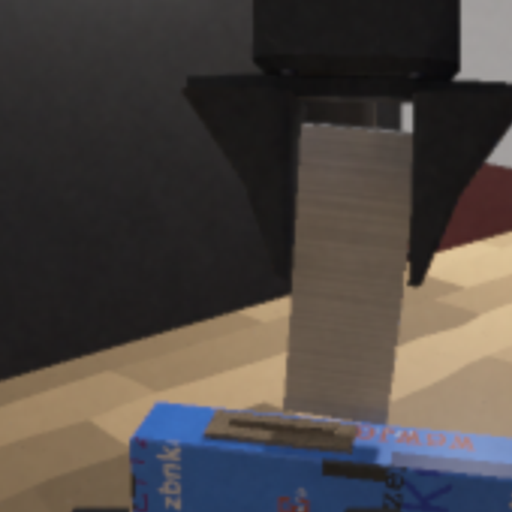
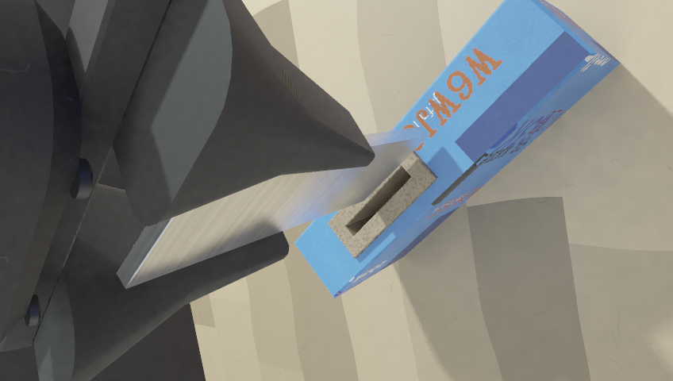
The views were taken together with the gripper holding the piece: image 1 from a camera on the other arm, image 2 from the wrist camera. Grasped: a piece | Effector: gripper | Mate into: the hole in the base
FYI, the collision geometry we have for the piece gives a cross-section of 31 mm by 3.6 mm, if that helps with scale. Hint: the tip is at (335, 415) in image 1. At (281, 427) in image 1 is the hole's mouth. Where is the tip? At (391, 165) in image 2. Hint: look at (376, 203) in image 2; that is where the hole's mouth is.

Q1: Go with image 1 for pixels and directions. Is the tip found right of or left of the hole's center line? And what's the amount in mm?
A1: 16 mm right
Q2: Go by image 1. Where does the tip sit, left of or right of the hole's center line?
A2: right
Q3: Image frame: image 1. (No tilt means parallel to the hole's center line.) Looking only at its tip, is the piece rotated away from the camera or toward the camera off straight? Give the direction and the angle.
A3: Away from the camera, 2°
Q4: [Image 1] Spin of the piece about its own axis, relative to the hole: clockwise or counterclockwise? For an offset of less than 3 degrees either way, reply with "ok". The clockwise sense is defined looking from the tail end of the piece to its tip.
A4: ok
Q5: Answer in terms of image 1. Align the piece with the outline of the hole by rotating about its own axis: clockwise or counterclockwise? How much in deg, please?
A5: 1 degree counterclockwise
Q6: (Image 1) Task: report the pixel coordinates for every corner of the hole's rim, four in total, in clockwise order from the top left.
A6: (230, 419), (335, 430), (334, 437), (227, 425)
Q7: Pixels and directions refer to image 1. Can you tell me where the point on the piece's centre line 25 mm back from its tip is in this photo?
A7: (343, 337)
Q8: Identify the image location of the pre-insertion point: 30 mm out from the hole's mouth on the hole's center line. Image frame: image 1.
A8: (284, 332)
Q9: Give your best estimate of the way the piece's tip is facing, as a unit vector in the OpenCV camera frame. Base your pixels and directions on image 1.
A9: [-0.01, 0.90, 0.43]
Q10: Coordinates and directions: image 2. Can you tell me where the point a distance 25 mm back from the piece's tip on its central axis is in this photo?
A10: (348, 177)
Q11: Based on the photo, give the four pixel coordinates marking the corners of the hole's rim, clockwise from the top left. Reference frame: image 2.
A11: (401, 166), (410, 177), (353, 236), (345, 226)
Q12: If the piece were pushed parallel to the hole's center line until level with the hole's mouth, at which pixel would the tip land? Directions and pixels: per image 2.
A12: (397, 164)
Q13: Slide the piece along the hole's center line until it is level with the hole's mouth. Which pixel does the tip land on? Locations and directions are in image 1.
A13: (334, 427)
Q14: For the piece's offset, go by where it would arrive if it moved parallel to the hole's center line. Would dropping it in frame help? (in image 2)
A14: Yes
